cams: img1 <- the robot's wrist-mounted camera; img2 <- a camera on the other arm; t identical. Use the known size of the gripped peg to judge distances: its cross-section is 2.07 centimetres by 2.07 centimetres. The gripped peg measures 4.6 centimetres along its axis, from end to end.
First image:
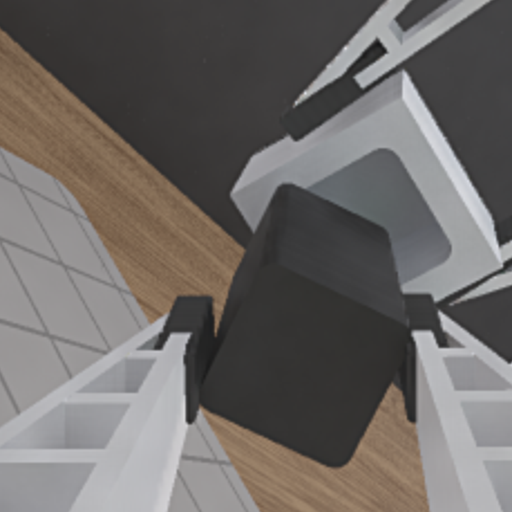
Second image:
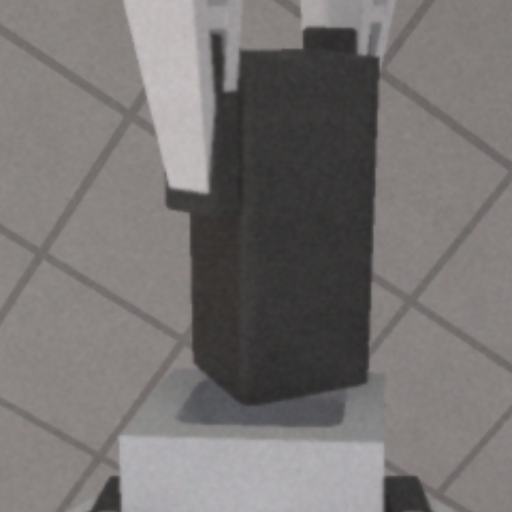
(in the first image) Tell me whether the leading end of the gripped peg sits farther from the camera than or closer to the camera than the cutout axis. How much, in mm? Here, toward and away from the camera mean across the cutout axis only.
6.4 mm farther
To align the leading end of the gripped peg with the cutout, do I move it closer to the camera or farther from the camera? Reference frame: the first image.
Closer
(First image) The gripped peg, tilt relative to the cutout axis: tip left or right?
Left
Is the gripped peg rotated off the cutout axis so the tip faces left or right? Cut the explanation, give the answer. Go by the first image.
Left
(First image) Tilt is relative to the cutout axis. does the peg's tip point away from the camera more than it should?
yes
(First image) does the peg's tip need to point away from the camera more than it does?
no
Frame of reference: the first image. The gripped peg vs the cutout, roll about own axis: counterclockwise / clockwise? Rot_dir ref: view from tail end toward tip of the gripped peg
Counterclockwise
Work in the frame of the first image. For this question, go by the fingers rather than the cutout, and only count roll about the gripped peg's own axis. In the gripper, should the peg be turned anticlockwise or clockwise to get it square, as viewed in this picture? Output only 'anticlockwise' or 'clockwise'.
anticlockwise
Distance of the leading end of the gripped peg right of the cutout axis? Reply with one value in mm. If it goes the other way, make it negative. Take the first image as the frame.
-8.0
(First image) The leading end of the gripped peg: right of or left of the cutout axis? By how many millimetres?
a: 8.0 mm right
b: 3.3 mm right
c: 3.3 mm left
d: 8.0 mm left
d
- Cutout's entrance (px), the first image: [365, 230]
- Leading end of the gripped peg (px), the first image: [310, 259]
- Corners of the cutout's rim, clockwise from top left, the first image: [273, 206], [389, 141], [458, 255], [342, 316]
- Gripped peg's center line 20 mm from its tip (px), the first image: [308, 298]
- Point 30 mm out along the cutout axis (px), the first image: [355, 303]
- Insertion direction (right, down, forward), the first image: [0.10, -0.24, 0.96]
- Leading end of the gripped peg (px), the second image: [278, 370]
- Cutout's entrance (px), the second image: [265, 400]
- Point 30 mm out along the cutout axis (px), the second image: [263, 186]
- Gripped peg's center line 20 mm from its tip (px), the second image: [279, 241]
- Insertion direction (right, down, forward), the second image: [0.01, 0.98, 0.19]
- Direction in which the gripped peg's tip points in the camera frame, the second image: [-0.01, 0.95, 0.31]
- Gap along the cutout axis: 1.6 mm
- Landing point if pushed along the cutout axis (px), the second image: [278, 381]
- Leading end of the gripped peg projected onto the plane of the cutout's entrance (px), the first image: [311, 256]
